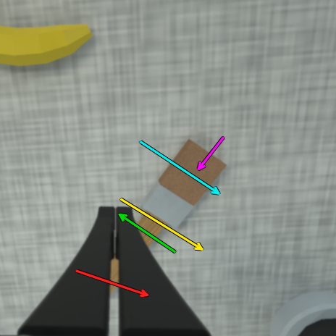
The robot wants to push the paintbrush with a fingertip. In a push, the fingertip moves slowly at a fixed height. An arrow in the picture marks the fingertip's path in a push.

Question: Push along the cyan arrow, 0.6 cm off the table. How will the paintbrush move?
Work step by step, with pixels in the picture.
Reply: The push goes from (140, 141) to (218, 193).
In the picture, it goes mostly right.
The center of mass is at (156, 217).
The push's line passes above the center of mass.
Pushing right, above the center of mass, turns it clockwise.
Answer: It slides, and turns clockwise by about 35° (seen from above).
